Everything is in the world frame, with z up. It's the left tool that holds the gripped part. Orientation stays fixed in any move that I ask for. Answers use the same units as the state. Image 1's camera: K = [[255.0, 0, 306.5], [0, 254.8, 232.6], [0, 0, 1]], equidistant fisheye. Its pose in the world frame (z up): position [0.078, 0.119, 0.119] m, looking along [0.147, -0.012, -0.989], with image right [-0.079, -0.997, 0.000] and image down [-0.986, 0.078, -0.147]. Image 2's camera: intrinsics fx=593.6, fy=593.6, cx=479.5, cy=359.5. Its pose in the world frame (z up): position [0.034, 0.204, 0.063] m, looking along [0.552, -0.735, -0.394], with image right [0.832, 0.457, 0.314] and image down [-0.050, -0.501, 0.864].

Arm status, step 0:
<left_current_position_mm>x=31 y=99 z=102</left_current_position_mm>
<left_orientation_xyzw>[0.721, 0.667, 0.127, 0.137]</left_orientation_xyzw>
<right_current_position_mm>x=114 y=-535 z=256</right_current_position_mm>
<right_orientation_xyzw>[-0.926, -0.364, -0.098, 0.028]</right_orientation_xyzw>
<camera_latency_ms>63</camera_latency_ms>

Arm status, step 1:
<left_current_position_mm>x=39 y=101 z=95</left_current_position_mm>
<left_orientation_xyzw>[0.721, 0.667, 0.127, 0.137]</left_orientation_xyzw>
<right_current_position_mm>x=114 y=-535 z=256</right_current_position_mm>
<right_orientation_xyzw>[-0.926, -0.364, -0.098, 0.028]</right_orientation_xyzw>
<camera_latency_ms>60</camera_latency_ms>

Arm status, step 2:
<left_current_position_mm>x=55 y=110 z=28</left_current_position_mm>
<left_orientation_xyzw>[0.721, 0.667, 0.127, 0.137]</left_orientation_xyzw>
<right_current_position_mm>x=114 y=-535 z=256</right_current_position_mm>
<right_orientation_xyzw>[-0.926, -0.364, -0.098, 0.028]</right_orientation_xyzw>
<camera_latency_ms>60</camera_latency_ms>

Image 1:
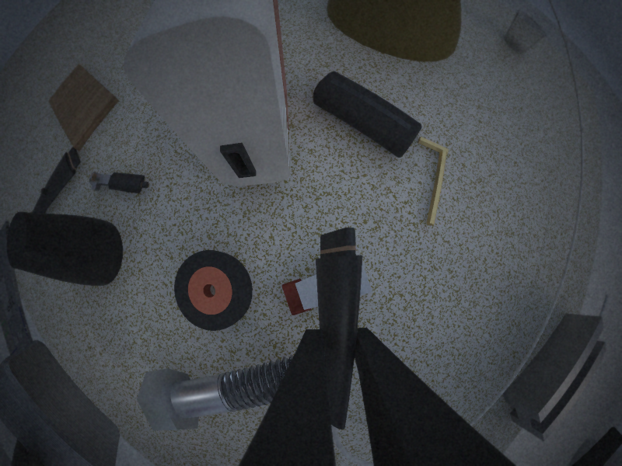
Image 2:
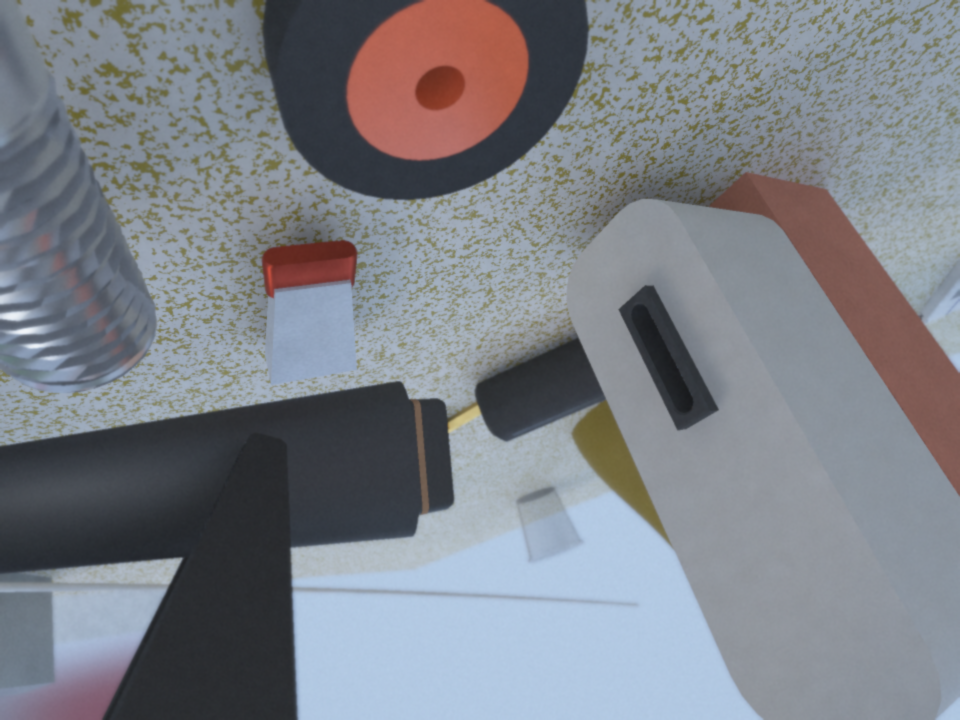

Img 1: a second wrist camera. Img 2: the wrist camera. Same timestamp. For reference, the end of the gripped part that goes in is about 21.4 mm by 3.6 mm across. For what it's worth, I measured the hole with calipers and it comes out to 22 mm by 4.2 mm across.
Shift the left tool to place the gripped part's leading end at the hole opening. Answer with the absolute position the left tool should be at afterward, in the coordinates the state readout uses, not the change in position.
x=83 y=144 z=28
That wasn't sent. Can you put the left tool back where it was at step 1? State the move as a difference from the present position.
x=-16 y=-9 z=67
